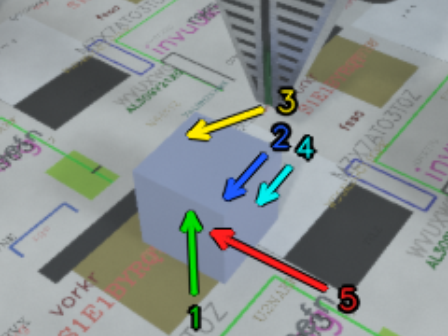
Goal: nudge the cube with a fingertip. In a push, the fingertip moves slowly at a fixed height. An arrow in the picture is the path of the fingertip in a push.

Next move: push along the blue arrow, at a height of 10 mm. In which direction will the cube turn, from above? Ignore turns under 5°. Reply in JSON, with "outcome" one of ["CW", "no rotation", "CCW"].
{"outcome": "no rotation"}
